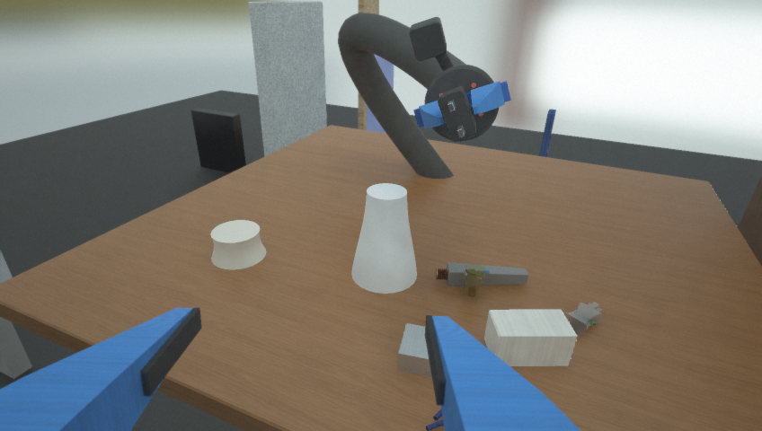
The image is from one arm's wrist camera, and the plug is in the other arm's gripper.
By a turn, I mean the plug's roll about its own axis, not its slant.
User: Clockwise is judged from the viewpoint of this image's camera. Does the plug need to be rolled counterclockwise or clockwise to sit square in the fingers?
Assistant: clockwise

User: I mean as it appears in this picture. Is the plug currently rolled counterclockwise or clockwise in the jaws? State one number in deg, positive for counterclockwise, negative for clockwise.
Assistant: +4.9
